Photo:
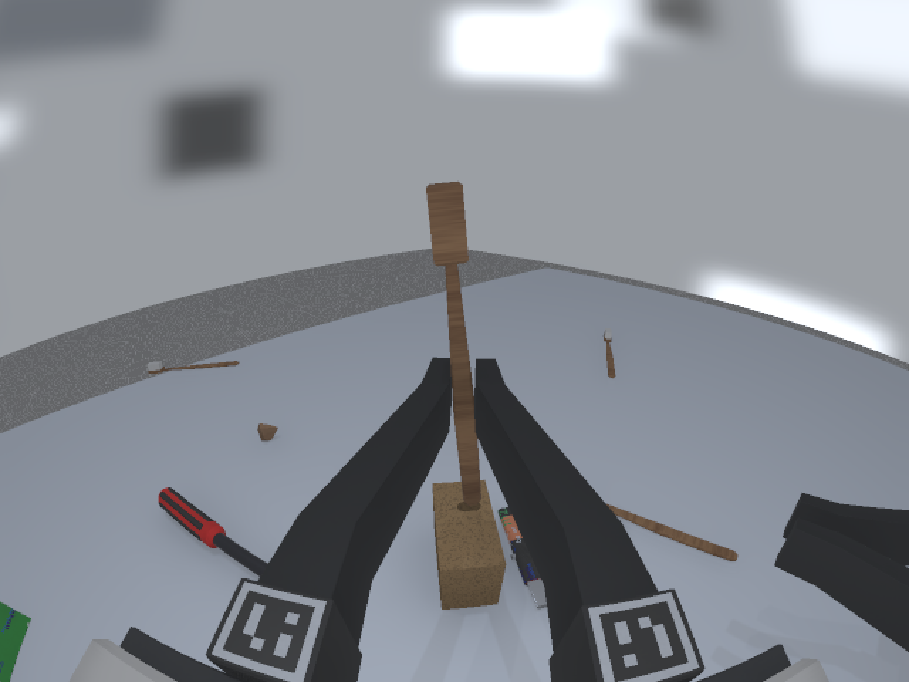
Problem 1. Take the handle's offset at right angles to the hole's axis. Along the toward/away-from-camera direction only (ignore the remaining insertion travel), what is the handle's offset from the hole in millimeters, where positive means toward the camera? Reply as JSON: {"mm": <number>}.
{"mm": 4.0}

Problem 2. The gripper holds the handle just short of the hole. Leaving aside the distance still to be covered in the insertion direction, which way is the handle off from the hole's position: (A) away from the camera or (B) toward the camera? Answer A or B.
B

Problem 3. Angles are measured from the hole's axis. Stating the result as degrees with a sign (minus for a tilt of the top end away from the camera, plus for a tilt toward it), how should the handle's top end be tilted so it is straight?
-6°

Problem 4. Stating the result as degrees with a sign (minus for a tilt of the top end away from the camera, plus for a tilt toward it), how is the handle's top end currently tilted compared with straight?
+6°

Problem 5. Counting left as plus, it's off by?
-1.8 mm

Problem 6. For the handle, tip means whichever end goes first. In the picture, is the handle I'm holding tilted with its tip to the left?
No
